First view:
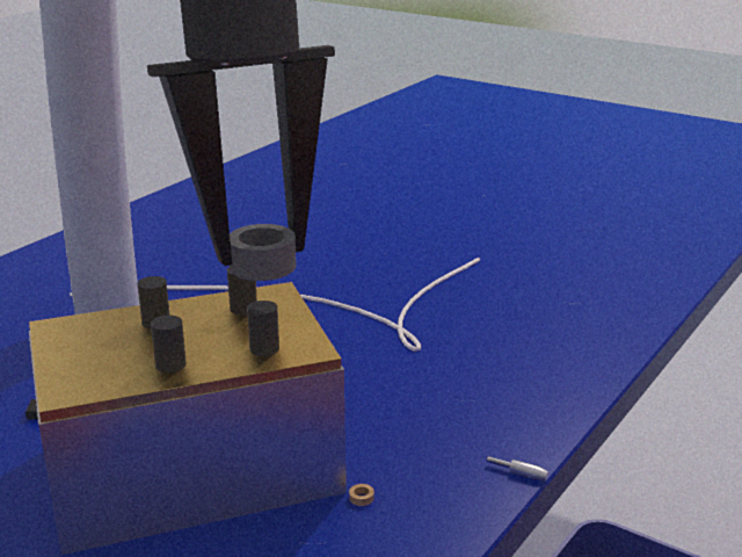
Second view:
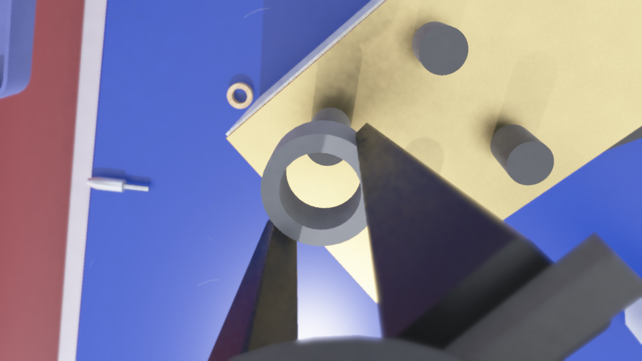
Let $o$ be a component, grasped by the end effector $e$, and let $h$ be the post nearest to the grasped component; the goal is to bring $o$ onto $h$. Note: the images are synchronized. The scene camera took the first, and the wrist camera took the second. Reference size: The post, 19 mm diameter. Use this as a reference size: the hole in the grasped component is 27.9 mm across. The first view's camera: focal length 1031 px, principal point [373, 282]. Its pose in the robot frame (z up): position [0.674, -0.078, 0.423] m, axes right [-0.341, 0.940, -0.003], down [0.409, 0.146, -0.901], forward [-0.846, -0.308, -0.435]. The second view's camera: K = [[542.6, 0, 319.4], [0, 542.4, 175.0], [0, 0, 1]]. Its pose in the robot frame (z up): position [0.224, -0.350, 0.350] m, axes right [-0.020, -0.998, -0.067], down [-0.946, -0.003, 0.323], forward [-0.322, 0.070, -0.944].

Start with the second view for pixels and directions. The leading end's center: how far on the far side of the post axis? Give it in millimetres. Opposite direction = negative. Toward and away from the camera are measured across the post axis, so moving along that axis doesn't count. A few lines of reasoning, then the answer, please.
The second view: leading end at [323, 173], post at [327, 144]
The first view: leading end at [263, 266], post at [262, 307]
Let g be the gap along the axis, d the offset away from the second view's camera, and s the offset to the right in the second view
s ≈ 0.8 mm
In the second view it looks 10.8 mm out along the axis: 0.27 g + 0.96 d - 0.01 s = 10.8
In the first view it looks 24.6 mm out along the axis: 0.89 g + 0.35 d + 0.28 s = 24.6
Solving: g = 25.8 mm, d = 4.0 mm
=> 4.0
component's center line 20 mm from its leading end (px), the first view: [261, 236]
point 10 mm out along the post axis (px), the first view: [261, 292]
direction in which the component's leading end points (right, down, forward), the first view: [0.00, 0.90, 0.43]
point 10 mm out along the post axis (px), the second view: [325, 151]
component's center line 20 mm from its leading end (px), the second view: [319, 192]
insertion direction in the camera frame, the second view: [0.07, -0.32, 0.94]
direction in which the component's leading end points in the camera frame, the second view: [0.07, -0.32, 0.94]
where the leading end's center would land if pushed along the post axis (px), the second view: [327, 153]
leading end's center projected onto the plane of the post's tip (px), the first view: [265, 304]
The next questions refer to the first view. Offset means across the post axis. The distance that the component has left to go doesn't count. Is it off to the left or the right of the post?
right
